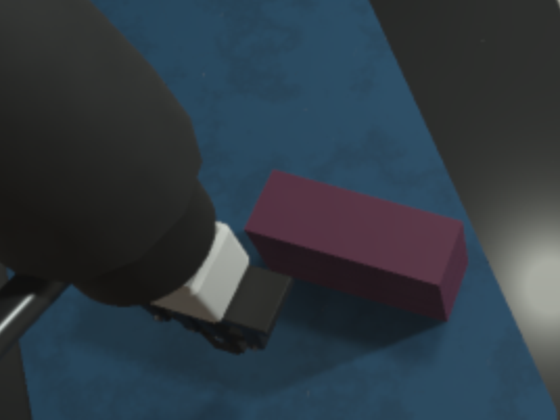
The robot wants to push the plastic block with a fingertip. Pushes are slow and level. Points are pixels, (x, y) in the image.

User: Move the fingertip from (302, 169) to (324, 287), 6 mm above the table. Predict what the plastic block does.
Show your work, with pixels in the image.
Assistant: In the image, it goes mostly down.
The center of mass is at (361, 246). Projected to the push's height, it's at (367, 262).
The push's line passes left of the center of mass.
Pushing down, left of the center of mass, turns it counterclockwise.
Answer: It slides, and turns counterclockwise by about 40° (seen from above).
